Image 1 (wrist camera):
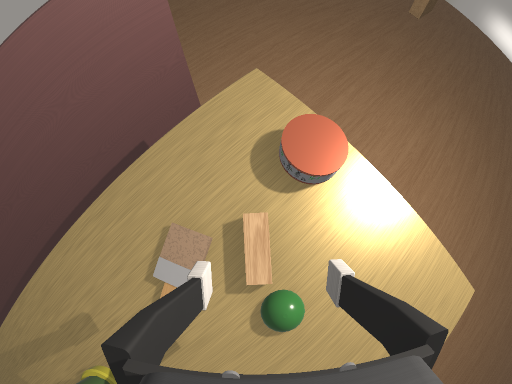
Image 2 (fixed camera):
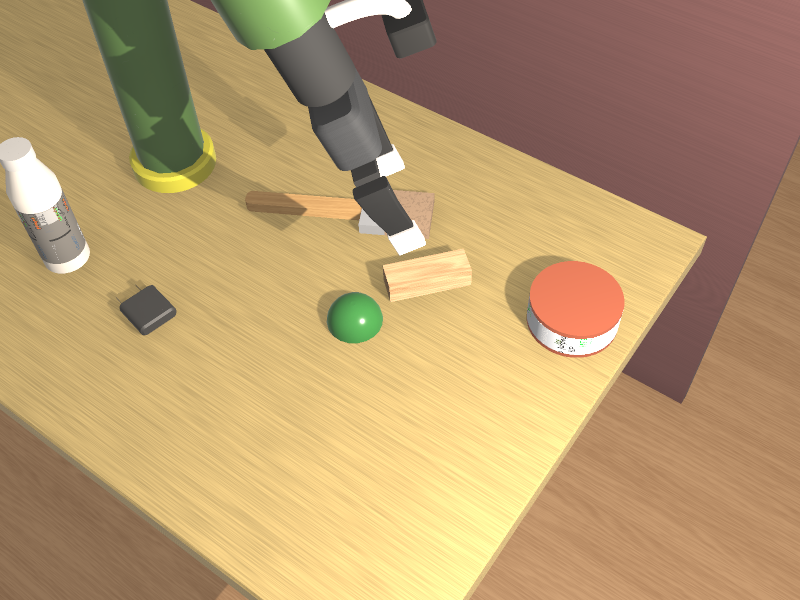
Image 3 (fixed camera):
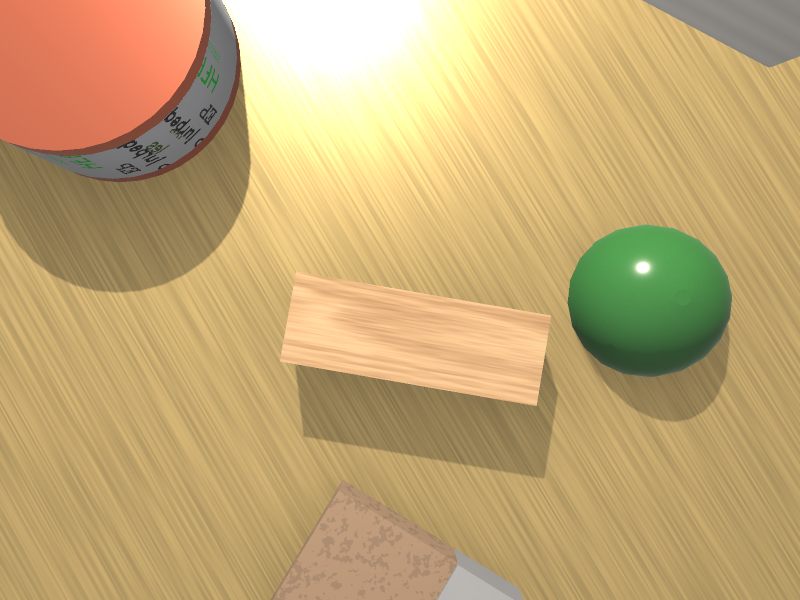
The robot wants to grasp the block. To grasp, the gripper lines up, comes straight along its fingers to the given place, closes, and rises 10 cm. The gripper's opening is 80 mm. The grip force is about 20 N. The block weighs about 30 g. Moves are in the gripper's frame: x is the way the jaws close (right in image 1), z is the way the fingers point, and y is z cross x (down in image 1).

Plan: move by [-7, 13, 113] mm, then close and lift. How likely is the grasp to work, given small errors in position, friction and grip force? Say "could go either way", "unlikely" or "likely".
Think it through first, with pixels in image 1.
Open fingertips: [223, 246] and [292, 246]
Their height above the table: 11 mm
Way in: clear.
The fingers overlap it by 16 mm from their tips.
Width at the pads: 28 mm
Once gripped, the pads press on it head-on.
Weight: about 30 g
Center of mass: [257, 248]
The pads can hold that.
Answer: likely
